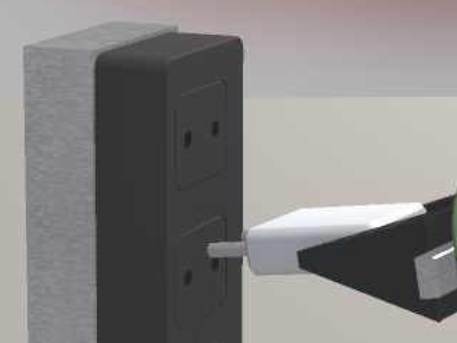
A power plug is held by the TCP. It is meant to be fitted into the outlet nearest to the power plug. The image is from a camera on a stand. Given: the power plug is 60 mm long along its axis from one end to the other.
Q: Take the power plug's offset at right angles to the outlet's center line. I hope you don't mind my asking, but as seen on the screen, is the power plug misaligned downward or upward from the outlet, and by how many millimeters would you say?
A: Upward, 9 mm

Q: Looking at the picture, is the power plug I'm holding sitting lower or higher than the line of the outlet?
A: higher

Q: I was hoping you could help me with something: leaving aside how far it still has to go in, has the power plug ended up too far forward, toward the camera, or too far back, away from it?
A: back

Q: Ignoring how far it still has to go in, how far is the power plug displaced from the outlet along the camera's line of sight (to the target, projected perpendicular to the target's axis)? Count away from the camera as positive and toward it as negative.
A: +7 mm

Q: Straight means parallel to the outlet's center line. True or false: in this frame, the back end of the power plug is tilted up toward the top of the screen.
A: True

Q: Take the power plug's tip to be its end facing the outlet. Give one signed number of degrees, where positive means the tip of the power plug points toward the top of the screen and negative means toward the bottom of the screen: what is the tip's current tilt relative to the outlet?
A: -7

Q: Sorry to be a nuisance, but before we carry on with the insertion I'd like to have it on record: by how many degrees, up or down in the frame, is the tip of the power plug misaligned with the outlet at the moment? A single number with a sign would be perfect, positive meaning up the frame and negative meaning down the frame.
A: -7°

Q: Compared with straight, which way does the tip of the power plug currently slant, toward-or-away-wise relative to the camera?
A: Away from the camera

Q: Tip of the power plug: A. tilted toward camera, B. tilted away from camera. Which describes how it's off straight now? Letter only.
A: B
